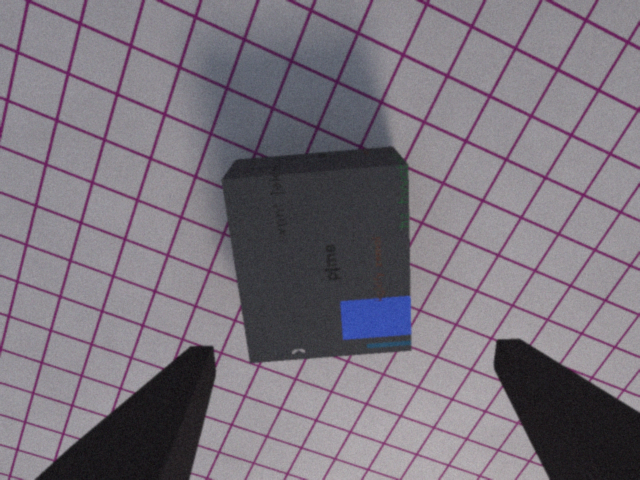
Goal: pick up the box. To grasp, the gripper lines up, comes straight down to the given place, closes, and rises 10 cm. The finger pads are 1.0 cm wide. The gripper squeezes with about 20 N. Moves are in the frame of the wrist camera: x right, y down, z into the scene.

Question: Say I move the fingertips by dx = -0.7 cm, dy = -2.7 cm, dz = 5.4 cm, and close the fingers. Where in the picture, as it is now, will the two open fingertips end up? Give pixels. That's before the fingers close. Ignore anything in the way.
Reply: [227, 251] and [425, 247]

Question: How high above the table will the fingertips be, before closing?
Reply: 2.1 cm

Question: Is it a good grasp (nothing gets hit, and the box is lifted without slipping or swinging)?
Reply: Yes.

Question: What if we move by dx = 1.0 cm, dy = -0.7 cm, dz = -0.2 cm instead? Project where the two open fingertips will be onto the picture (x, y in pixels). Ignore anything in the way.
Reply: [251, 334] and [534, 328]

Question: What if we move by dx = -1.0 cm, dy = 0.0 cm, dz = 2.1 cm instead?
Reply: [198, 342] and [440, 336]

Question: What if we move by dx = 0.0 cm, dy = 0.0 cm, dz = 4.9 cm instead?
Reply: [243, 326] and [447, 321]

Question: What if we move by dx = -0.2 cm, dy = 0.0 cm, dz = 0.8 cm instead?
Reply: [212, 351] and [477, 345]

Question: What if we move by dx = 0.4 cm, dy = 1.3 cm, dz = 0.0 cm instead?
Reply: [231, 406] and [511, 400]
